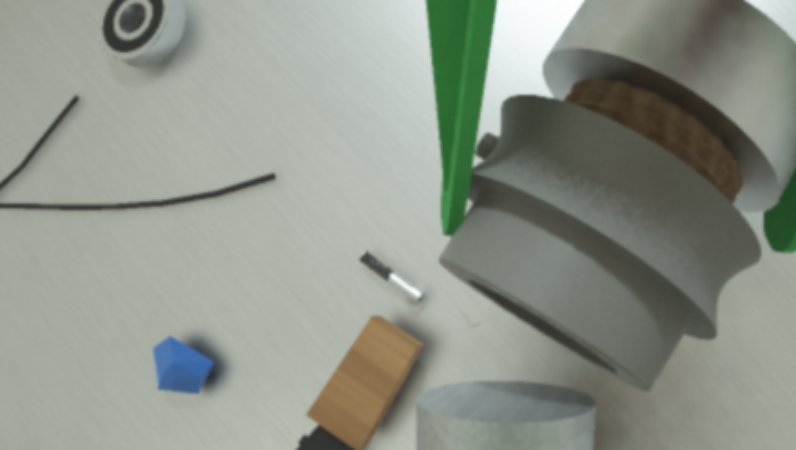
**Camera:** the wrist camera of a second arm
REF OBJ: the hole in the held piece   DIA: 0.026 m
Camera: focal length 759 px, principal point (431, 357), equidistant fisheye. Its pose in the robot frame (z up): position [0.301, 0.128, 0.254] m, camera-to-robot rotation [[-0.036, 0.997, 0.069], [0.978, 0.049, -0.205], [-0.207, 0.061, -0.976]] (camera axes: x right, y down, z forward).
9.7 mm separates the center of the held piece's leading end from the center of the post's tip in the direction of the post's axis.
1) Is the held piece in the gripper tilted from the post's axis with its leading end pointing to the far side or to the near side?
near side
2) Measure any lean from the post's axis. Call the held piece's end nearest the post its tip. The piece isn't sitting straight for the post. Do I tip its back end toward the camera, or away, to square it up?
Toward
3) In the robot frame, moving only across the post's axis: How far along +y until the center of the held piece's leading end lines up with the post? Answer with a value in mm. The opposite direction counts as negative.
-4.6
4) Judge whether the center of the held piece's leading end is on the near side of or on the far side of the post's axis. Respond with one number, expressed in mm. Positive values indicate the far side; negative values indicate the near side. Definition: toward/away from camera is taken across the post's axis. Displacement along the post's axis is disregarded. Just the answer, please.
5.6
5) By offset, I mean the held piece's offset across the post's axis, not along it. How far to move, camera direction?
5.6 mm toward the camera.
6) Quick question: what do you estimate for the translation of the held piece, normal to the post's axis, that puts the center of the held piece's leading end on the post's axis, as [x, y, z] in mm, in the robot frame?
[0.7, -4.6, 6.0]
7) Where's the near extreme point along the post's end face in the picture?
(502, 423)
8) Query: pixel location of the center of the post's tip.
(505, 399)
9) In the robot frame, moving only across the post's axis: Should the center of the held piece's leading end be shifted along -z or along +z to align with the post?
+z
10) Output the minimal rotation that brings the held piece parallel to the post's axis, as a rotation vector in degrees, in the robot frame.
[3, 13, 30]
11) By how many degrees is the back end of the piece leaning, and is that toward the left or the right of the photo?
31°, toward the right.
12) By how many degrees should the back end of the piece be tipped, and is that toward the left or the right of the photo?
31°, toward the left.
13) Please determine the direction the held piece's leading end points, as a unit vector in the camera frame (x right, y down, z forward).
[-0.53, 0.85, 0.05]
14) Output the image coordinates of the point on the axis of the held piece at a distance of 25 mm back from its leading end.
(628, 185)
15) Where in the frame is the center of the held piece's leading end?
(542, 326)
